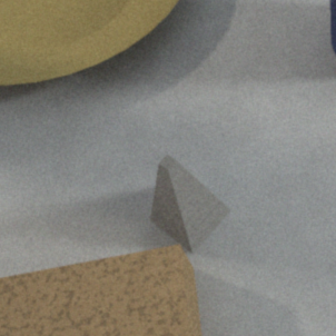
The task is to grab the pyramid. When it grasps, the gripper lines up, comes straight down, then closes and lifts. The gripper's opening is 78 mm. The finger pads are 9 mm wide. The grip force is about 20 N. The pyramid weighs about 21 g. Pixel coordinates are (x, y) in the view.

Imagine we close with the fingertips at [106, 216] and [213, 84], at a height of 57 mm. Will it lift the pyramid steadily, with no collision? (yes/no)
no
